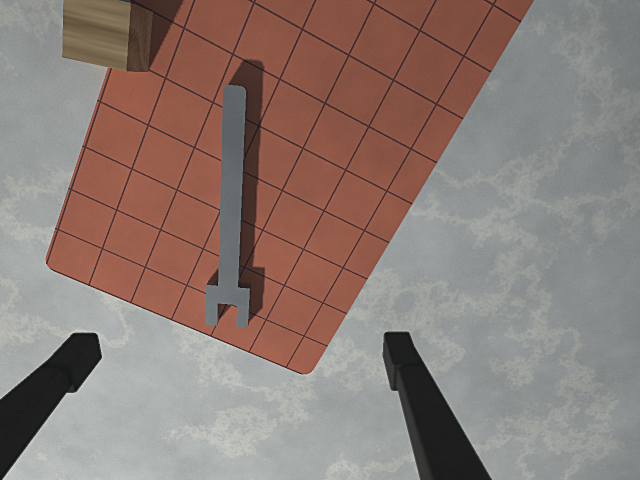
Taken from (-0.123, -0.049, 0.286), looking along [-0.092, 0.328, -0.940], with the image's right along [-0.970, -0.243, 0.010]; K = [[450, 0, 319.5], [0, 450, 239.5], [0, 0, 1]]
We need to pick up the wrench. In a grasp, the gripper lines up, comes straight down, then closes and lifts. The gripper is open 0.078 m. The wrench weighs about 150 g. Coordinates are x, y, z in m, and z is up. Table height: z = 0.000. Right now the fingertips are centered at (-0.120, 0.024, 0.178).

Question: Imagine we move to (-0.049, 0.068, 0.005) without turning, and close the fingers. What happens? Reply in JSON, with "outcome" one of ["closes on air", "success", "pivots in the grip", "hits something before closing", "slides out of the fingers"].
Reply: {"outcome": "hits something before closing"}

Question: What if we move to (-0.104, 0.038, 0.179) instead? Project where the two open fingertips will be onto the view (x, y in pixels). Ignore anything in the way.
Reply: (37, 379) and (314, 377)

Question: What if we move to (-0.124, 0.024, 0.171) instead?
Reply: (125, 334) and (392, 333)

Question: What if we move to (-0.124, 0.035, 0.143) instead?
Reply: (152, 318) and (369, 318)

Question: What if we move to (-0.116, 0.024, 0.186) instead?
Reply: (72, 358) and (372, 357)

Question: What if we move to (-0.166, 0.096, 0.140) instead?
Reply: (238, 461) and (425, 459)

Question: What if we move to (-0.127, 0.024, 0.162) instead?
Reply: (144, 321) and (395, 320)

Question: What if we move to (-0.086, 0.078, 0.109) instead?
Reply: (80, 344) and (253, 344)

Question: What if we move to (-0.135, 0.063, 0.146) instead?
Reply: (171, 392) and (378, 391)
